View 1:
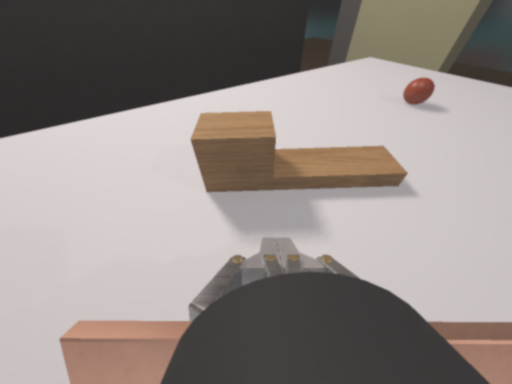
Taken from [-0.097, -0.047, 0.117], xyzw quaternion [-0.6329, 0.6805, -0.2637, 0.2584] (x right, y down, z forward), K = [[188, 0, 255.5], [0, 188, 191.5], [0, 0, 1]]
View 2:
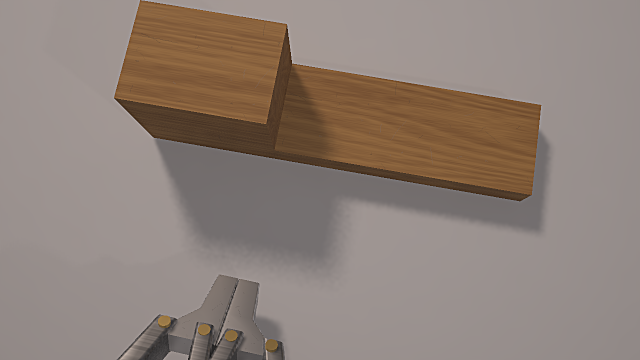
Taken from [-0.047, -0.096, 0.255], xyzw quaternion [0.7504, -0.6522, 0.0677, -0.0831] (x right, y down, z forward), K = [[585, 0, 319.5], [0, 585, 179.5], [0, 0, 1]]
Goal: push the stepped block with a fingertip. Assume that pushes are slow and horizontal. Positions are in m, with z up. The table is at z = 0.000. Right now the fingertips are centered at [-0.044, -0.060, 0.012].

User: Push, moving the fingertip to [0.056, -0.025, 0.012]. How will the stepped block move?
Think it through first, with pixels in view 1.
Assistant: The push goes from [276, 246] to [225, 152].
In view 1, it goes mostly up.
The center of mass is at [272, 158]. Projected to the push's height, it's at [272, 164].
The push's line passes left of the center of mass.
Pushing up, left of the center of mass, turns it clockwise.
Answer: It slides, and turns clockwise by about 30° (seen from above).
